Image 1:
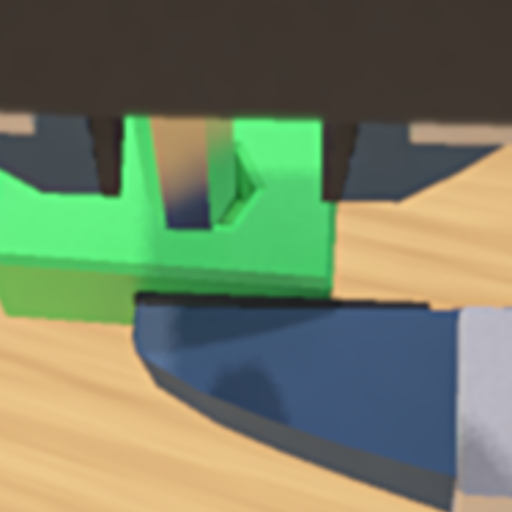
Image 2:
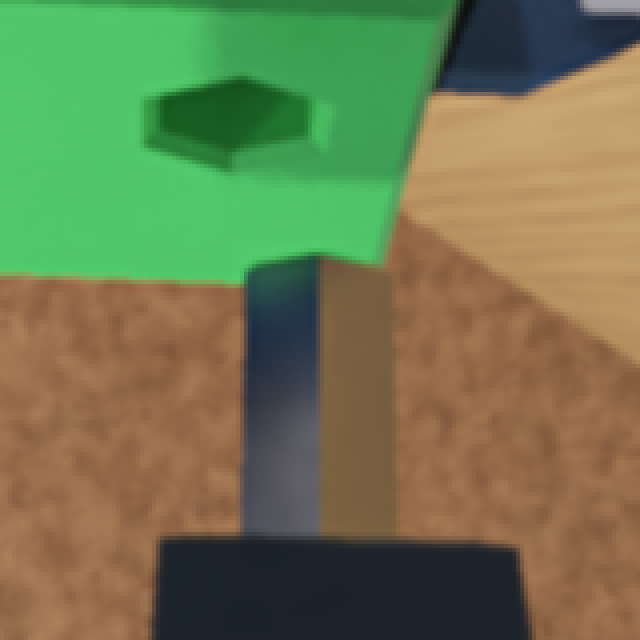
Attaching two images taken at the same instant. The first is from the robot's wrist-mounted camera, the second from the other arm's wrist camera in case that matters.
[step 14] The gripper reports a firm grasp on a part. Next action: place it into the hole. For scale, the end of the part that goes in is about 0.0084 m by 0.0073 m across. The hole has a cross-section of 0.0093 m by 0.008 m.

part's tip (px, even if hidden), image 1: [190, 195]
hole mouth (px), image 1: [210, 183]
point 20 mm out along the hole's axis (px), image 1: [211, 99]
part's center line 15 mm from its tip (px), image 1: [184, 131]
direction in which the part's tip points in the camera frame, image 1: [0.00, 0.42, 0.91]
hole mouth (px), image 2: [236, 127]
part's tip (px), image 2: [317, 278]
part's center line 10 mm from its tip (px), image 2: [317, 475]
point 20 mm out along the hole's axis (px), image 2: [228, 512]
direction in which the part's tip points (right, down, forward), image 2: [0.03, -0.87, 0.49]
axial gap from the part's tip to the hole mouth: 7.5 mm
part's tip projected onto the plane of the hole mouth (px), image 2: [317, 144]
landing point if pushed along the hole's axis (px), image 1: [191, 223]

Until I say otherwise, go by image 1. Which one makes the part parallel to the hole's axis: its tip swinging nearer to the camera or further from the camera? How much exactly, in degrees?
0°

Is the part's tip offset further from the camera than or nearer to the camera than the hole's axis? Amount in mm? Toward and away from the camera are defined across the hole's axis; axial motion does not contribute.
nearer, 4.2 mm

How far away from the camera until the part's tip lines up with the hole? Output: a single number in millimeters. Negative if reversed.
4.2

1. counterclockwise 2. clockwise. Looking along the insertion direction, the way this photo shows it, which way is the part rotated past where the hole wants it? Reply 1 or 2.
1

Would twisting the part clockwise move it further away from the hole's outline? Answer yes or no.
No
